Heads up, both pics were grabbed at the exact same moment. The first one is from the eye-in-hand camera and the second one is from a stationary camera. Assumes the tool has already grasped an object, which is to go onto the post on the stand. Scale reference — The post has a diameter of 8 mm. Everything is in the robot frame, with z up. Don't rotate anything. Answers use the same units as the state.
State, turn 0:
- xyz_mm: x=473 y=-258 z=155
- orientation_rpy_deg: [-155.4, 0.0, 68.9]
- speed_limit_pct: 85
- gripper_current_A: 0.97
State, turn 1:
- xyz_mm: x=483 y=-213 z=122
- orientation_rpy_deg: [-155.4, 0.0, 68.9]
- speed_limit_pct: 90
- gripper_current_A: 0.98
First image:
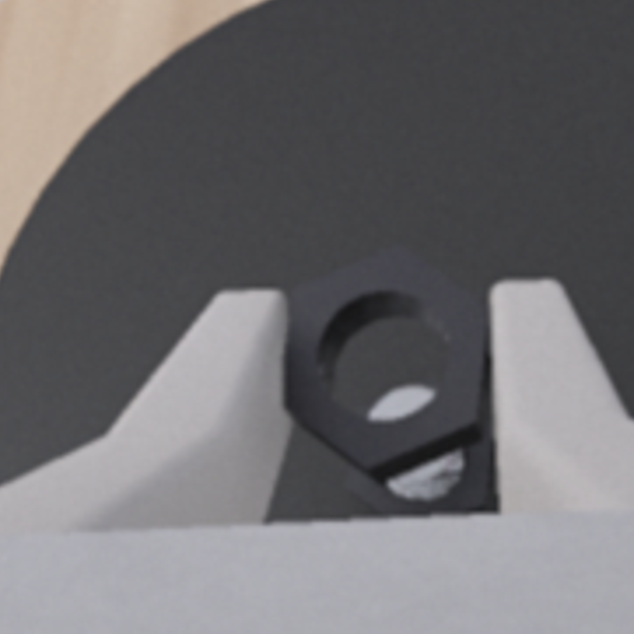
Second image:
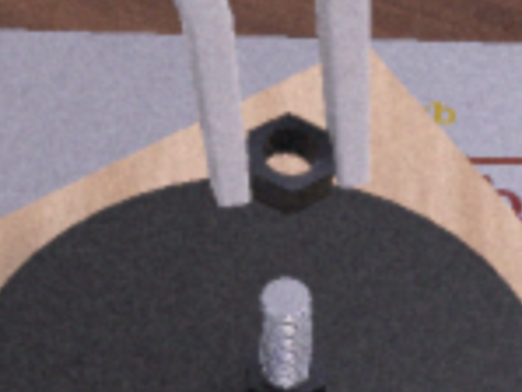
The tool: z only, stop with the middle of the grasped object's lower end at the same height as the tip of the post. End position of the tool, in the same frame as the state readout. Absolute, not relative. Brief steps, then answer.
Now at x=483 y=-213 z=122
Move by x=0 y=0 z=-30
x: 483 + 0 = 483
y: -213 + 0 = -213
z: 122 - 30 = 92
So: x=483 y=-213 z=92
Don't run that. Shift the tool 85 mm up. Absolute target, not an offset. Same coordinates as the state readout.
x=483 y=-213 z=207
